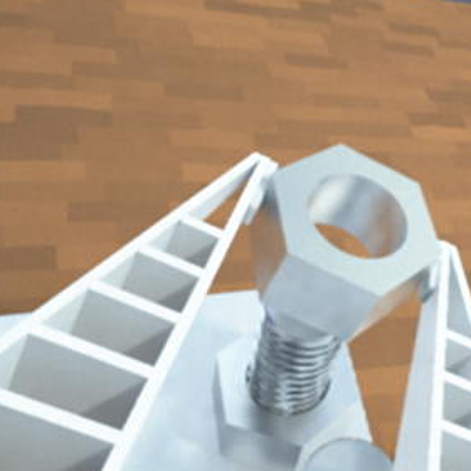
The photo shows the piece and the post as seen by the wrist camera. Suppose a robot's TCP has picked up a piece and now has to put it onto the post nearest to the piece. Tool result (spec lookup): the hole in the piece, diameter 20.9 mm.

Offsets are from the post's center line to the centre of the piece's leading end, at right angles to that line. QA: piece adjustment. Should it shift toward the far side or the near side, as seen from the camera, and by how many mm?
Far side, 1.0 mm

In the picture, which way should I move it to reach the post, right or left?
left

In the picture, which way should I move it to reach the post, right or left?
left

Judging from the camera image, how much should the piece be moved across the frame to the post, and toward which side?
1.7 mm toward the left

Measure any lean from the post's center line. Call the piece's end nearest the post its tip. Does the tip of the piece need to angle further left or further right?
Further right

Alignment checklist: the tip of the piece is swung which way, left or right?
left

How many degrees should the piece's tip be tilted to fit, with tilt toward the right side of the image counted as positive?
10.5°
